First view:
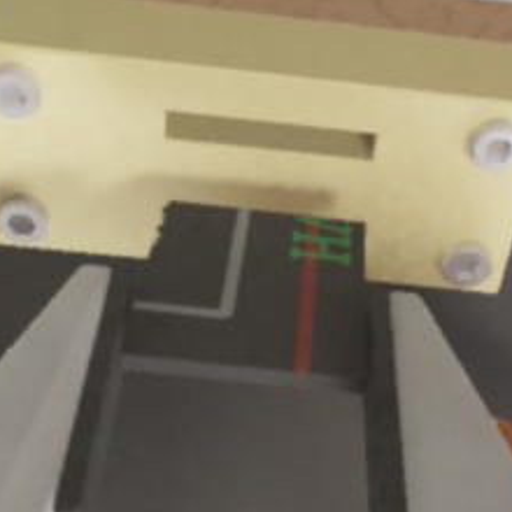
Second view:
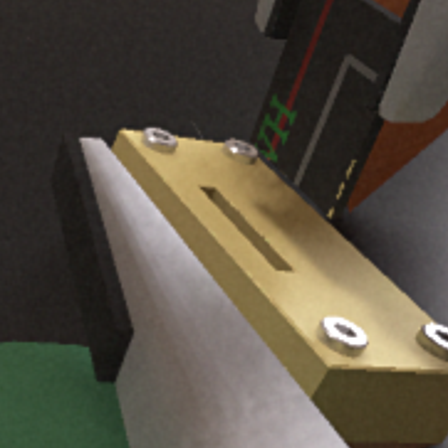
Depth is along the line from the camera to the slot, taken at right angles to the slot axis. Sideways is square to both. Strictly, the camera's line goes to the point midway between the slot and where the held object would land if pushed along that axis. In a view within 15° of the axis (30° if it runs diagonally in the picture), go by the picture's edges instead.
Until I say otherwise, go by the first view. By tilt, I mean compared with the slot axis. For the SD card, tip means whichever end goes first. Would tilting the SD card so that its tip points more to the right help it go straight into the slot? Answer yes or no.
no

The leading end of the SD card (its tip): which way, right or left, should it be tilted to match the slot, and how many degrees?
Left, 2.0°

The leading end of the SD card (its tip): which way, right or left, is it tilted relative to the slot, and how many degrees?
Right, 2.0°

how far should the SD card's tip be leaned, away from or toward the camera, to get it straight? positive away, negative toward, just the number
-8.9°

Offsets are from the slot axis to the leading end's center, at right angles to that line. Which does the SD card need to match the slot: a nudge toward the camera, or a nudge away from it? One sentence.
It needs a nudge toward the camera.
